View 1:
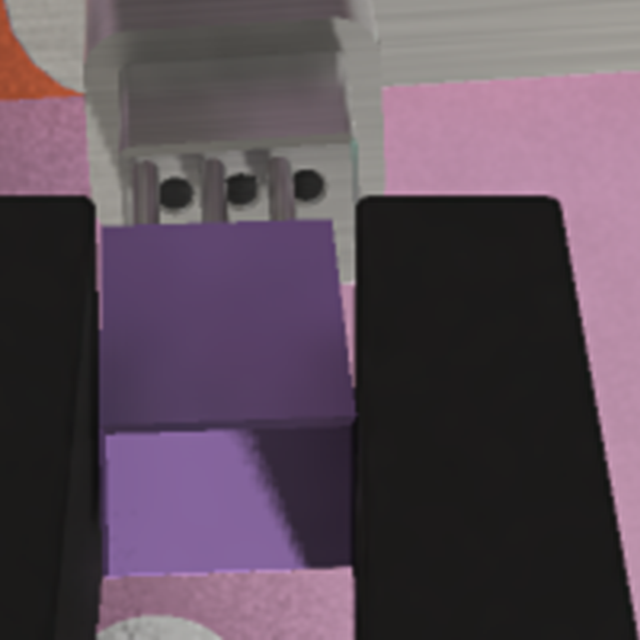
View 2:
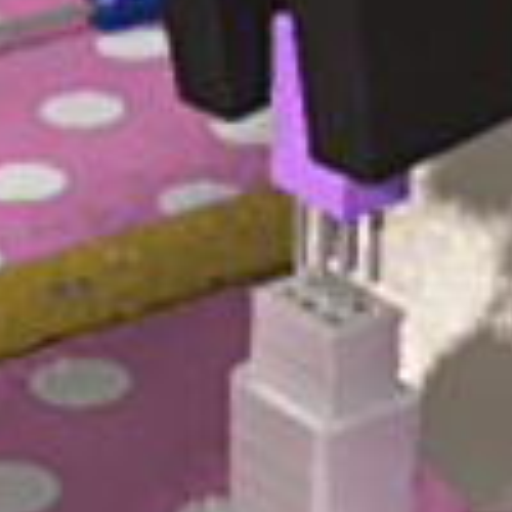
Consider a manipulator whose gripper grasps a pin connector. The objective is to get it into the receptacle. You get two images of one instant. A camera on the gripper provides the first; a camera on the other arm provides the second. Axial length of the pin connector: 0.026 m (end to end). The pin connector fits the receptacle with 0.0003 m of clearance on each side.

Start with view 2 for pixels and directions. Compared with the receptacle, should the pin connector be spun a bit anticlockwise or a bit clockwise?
anticlockwise
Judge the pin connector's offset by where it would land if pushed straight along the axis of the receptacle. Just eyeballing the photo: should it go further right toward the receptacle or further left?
It should go further left.
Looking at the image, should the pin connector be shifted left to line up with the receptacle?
Yes
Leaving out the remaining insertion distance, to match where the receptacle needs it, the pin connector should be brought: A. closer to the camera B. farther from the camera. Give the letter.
A
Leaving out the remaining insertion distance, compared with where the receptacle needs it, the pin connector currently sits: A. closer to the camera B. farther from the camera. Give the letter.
B
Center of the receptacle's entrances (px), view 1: [242, 220]
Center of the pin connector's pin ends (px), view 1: [212, 199]
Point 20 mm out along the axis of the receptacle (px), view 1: [257, 446]
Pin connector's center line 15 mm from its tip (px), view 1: [221, 363]
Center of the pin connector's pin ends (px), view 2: [336, 272]
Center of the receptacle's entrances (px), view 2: [327, 298]
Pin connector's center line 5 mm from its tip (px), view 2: [338, 226]
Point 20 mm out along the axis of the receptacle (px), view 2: [334, 105]
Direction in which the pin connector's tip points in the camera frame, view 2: [0.06, 0.82, 0.57]
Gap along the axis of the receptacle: 1.5 mm
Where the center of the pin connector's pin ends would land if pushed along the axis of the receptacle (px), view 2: [336, 286]
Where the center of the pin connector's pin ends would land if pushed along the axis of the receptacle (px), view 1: [211, 184]
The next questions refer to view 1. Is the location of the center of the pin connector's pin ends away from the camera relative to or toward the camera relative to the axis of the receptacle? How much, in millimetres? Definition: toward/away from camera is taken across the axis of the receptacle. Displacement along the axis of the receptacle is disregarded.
2.3 mm toward
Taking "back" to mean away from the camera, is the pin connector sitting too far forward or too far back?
too far forward
